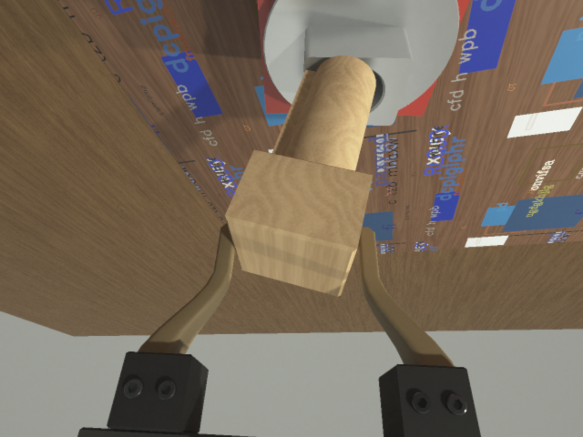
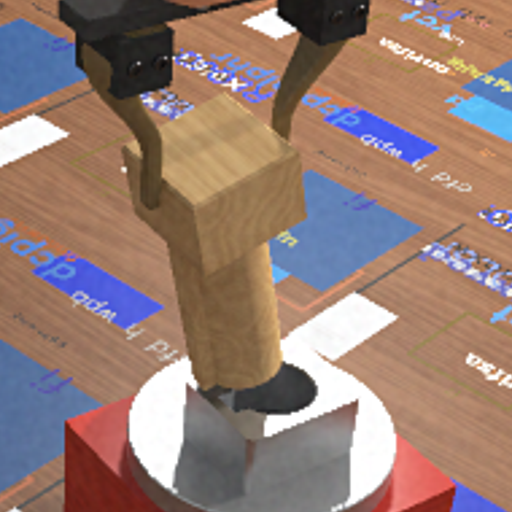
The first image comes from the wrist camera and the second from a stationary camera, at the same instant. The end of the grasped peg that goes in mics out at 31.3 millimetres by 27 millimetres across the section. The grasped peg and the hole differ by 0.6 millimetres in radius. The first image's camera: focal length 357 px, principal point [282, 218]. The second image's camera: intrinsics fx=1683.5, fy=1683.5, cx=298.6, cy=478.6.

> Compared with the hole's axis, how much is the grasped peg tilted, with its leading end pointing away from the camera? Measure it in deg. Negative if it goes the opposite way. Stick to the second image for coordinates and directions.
9.6
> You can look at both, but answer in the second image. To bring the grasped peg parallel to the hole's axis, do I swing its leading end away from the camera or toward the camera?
toward
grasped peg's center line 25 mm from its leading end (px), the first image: [332, 122]
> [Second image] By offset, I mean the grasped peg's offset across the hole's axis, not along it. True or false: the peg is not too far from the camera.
False
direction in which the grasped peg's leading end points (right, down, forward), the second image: [0.08, 0.64, 0.77]
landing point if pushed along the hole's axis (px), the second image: [240, 374]
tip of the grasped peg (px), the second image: [242, 359]
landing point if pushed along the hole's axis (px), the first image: [344, 74]
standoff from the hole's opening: 6.4 mm
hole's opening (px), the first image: [352, 94]
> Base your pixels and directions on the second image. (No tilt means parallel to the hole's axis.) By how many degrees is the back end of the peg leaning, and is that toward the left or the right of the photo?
10.0°, toward the left.
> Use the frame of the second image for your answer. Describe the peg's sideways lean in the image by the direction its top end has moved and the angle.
Left, 10.0°
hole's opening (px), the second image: [273, 386]
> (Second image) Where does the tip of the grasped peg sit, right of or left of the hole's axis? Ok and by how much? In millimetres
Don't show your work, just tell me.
left, 11.3 mm
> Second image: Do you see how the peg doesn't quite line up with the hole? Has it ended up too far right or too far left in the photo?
It's ended up too far left.
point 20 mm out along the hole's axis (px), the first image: [355, 124]
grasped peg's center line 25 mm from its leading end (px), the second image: [234, 305]
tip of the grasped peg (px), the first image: [344, 83]
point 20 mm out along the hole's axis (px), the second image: [279, 338]
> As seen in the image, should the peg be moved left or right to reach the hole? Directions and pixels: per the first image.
Right
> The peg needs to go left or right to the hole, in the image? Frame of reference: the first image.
Right
